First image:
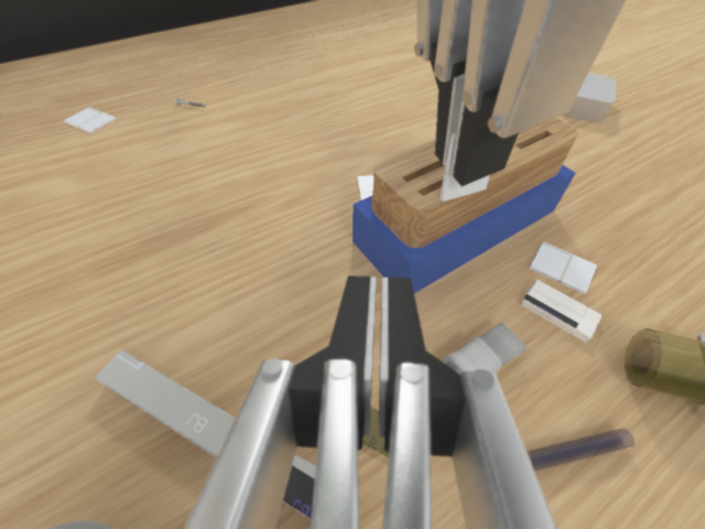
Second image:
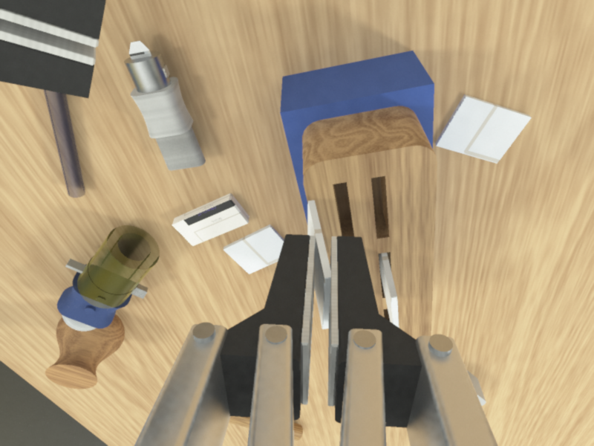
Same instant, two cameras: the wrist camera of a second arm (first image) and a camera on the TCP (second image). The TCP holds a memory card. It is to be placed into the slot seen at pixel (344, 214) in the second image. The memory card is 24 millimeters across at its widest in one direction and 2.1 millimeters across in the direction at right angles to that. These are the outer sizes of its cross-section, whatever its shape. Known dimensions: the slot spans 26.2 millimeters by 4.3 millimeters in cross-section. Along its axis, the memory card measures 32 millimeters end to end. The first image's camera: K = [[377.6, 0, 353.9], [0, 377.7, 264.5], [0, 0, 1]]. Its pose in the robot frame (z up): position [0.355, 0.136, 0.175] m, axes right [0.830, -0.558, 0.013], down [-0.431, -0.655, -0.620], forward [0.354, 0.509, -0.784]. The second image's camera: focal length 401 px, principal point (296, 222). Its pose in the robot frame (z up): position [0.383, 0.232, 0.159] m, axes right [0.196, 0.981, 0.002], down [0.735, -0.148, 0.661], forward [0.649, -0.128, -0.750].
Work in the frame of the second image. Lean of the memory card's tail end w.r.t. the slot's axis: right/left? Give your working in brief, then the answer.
Leading end at (310, 227)
30 mm back along its center line: (325, 299)
If it were straight, that would be at (313, 298)
The difference has a component of 11.8 px right
At about 3.53 px/mm, that's 11.8 / 3.53 = 3.3 mm
Its tail end leans asin(3.3 / 30) = 6° that way, so its leading end points left
So: right

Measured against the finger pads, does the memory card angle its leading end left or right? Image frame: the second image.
left

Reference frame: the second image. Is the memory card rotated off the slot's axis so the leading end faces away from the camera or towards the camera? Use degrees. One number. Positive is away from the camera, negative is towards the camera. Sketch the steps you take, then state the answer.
Leading end at (310, 227)
30 mm back along its center line: (325, 299)
If it were straight, that would be at (313, 298)
The difference has a component of 2.4 px away from the camera
At about 2.21 px/mm, that's 2.4 / 2.21 = 1.1 mm
Its tail end leans asin(1.1 / 30) = 2° that way, so its leading end points towards the camera
So: -2

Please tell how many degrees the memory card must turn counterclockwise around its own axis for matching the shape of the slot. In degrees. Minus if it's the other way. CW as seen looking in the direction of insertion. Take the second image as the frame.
+10

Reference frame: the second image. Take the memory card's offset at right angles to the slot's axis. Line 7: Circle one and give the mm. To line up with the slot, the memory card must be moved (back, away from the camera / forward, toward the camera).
Forward, toward the camera, 3.8 mm

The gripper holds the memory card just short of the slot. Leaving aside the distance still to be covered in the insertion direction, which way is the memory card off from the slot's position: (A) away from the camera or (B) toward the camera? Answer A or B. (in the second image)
A
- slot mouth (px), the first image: (441, 183)
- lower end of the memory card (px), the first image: (463, 194)
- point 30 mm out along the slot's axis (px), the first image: (455, 127)
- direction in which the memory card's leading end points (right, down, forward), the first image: [0.01, 0.71, 0.71]
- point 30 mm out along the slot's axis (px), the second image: (354, 285)
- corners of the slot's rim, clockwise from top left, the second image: (332, 184), (346, 182), (355, 241), (343, 243)
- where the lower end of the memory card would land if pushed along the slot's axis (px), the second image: (310, 226)
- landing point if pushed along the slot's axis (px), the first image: (462, 195)

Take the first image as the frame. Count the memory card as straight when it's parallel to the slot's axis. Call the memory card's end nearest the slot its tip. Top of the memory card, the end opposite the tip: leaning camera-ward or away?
Away

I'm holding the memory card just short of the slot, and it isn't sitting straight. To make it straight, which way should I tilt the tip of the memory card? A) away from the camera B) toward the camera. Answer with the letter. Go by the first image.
A
